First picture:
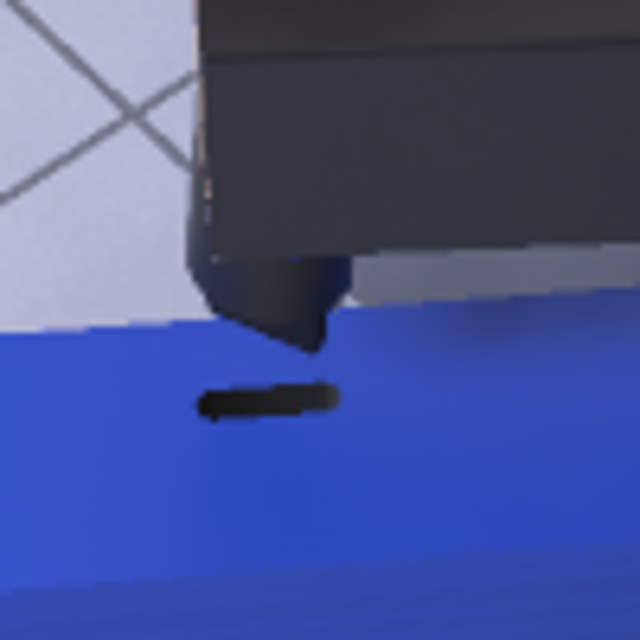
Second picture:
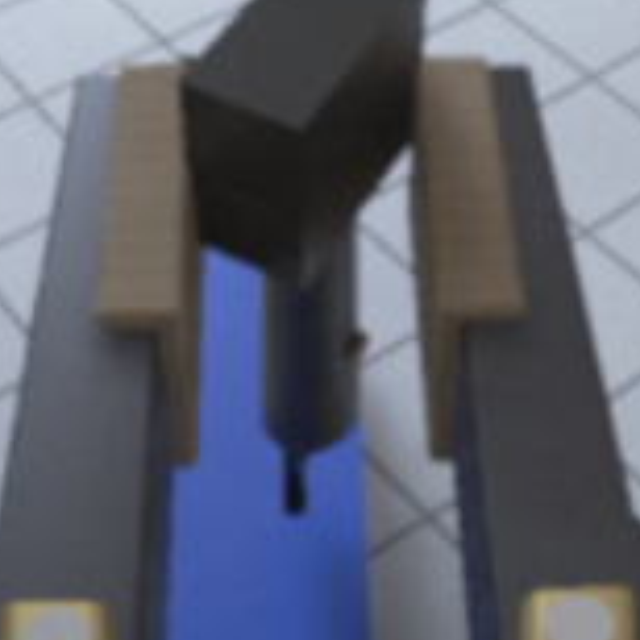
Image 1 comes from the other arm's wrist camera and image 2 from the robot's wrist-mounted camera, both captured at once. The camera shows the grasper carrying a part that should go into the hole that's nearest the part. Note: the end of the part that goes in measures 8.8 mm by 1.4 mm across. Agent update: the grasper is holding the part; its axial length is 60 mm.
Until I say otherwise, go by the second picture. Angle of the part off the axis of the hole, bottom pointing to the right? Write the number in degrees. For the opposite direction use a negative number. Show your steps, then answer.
Bottom at [311, 446]
50 mm back along its center line: [307, 108]
If it were straight, that would be at [302, 81]
The difference has a component of 4.8 px to the right
At about 12.04 px/mm, that's 4.8 / 12.04 = 0.4 mm
Its back end leans asin(0.4 / 50) = 0° that way
=> 0
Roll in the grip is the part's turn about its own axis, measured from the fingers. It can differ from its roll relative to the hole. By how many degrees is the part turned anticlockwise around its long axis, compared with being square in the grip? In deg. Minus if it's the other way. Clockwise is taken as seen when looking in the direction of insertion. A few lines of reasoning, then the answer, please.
Across its bottom, its midline runs from [305, 443] to [316, 448]
Square in the fingers, that would run from [305, 446] to [317, 446]
So it's rolled about 31° clockwise
=> -31
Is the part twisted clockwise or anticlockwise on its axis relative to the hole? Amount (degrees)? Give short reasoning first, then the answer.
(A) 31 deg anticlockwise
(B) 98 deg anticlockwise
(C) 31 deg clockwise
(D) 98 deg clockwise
Across its bottom, its midline runs from [305, 443] to [316, 448]
Matched to the hole, that would run from [305, 446] to [317, 446]
So it's rolled about 31° clockwise
=> C
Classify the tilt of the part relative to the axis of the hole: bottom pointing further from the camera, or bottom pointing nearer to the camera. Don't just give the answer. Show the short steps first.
If it were straight, the part would be seen about 37° from end-on
It's seen about 34° from end-on
Its back end leans 37 - 34 = 3° nearer to the camera, so its bottom points further from the camera
=> further
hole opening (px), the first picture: [268, 401]
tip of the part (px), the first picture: [264, 326]
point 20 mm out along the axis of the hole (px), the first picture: [261, 213]
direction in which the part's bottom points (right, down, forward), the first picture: [-0.06, 0.48, 0.87]
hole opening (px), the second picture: [294, 479]
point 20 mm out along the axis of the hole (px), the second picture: [289, 359]
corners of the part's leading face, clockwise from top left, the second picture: [325, 415], [335, 420], [297, 477], [286, 471]
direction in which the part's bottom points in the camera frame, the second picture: [0.00, 0.74, 0.68]
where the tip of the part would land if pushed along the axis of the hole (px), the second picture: [312, 479]
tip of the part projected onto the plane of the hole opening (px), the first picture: [266, 378]
